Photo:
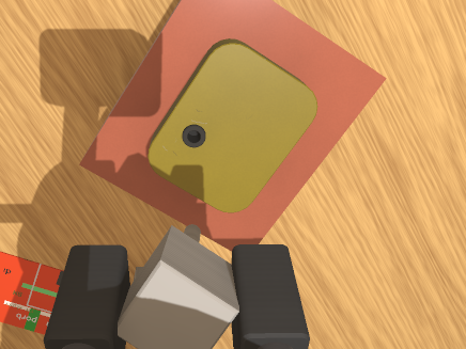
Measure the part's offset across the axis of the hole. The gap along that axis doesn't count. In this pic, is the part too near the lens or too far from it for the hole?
Too far

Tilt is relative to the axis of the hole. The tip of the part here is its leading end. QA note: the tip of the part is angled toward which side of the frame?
Right

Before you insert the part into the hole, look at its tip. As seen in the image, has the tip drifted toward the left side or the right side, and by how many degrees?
The right side, 5 degrees

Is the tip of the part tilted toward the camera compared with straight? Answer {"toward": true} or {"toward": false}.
{"toward": false}

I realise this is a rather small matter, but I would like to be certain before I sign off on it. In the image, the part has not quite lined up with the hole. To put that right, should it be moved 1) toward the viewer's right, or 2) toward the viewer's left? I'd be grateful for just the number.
1

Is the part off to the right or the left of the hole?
It's off to the left.
